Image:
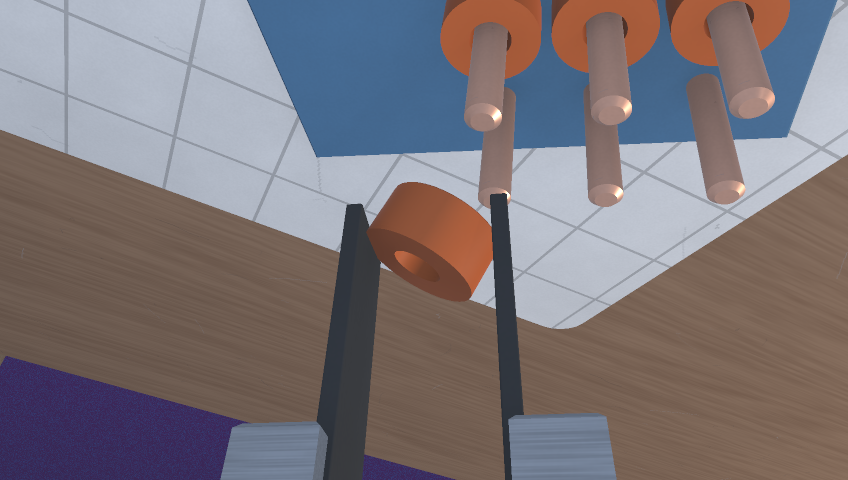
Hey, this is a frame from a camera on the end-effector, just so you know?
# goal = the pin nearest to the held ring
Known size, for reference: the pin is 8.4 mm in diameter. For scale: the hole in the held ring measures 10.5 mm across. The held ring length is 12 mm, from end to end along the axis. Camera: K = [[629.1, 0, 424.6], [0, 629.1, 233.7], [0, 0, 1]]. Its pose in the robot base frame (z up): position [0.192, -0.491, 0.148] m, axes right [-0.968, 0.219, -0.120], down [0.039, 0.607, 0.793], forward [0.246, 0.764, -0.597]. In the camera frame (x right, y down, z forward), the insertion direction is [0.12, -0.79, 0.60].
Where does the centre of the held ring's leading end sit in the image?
(445, 220)
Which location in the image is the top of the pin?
(482, 122)
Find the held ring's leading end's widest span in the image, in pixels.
119 px
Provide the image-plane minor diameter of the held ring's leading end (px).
48 px
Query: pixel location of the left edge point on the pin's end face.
(470, 121)
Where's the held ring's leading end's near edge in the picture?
(443, 189)
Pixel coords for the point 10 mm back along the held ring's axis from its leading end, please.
(422, 258)
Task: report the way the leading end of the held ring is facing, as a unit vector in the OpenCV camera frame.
[0.50, -0.79, 0.37]
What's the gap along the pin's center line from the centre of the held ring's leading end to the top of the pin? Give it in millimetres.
22.2 mm
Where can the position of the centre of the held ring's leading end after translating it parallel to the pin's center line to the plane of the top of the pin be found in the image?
(455, 144)
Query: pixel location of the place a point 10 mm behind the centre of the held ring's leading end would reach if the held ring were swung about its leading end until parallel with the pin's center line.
(440, 259)
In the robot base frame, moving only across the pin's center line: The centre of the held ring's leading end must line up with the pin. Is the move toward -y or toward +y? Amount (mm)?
-y, 6.0 mm
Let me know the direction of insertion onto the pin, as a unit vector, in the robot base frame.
[0.00, 0.00, -1.00]
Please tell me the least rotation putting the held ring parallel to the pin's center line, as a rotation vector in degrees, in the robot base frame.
[5, -25, 0]
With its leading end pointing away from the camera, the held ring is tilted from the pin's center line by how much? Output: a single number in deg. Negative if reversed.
-12
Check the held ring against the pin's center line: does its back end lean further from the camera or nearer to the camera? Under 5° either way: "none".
Further
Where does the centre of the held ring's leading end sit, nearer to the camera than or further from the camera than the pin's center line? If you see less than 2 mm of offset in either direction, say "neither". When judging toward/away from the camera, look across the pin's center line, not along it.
Further
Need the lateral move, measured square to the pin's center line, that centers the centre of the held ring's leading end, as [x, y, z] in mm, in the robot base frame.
[-7.1, -6.0, 0.0]
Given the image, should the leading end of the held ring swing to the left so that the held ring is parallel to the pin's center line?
Yes
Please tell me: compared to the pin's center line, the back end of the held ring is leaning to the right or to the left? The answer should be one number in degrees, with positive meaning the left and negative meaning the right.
23
